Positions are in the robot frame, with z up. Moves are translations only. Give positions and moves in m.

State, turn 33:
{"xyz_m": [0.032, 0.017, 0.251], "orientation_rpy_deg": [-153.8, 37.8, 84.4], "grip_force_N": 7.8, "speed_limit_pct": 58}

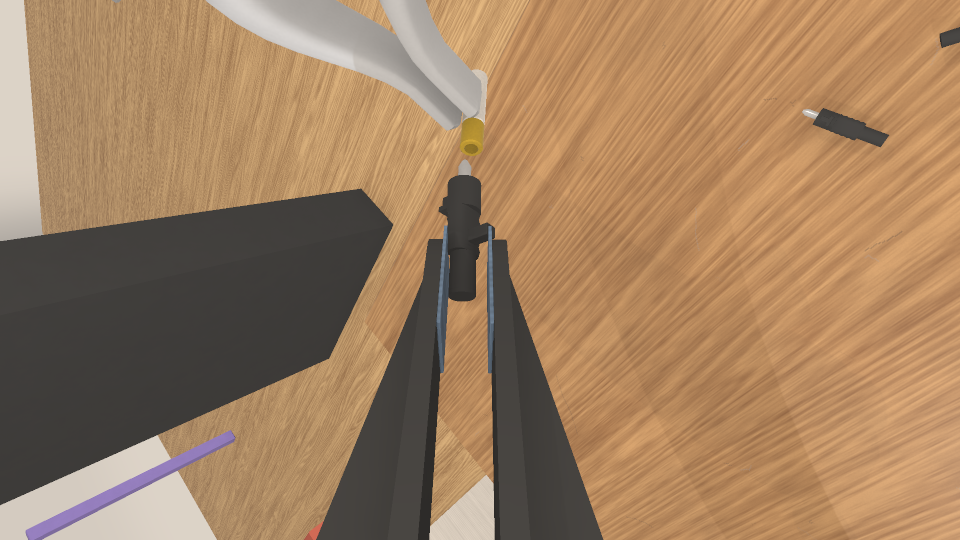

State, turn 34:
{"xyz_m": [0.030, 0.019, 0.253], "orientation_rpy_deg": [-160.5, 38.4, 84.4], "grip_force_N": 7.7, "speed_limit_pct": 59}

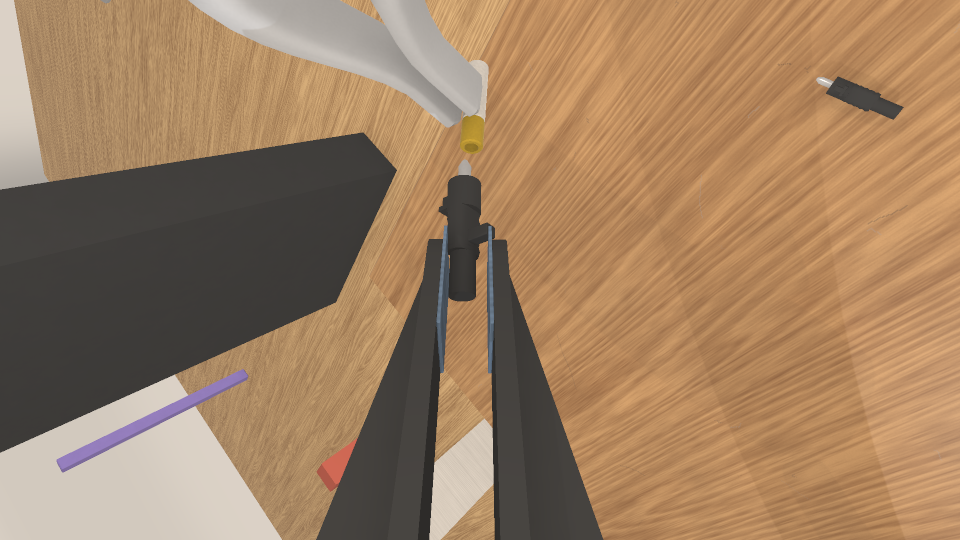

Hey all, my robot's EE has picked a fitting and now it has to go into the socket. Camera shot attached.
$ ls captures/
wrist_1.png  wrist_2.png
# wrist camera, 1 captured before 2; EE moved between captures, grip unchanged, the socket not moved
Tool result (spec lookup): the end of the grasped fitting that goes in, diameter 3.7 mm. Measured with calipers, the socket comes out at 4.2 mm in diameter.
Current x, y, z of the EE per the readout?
[0.030, 0.019, 0.253]
